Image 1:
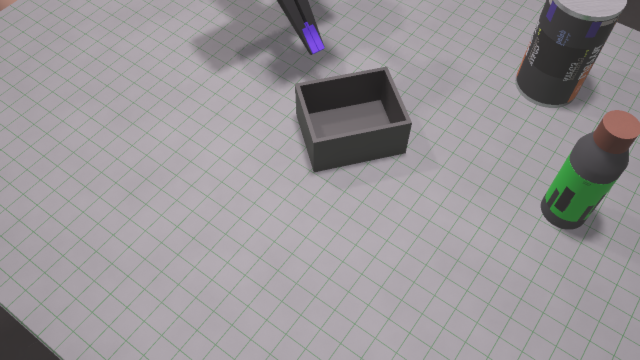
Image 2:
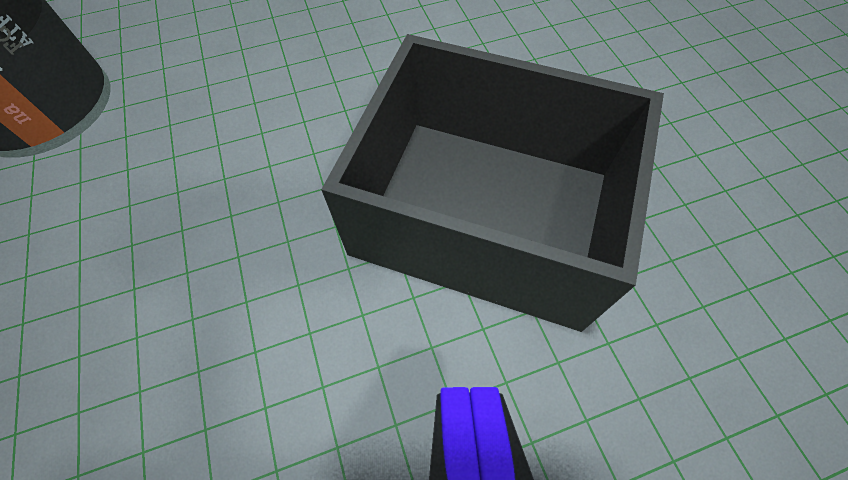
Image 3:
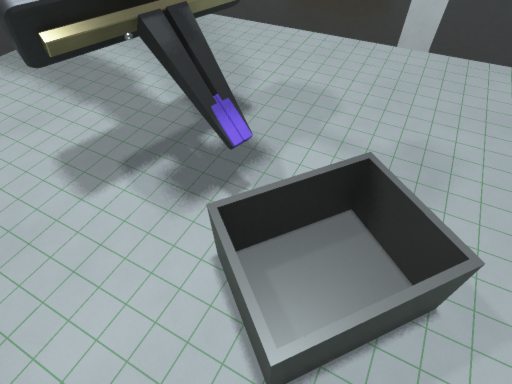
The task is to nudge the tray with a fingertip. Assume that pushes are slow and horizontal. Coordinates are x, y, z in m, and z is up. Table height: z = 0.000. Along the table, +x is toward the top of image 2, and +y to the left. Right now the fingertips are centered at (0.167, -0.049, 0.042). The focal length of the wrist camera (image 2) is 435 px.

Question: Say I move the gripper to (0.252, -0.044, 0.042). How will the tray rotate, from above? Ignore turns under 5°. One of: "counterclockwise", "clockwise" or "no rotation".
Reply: clockwise

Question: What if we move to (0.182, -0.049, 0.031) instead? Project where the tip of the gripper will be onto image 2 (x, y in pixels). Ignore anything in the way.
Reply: (463, 349)
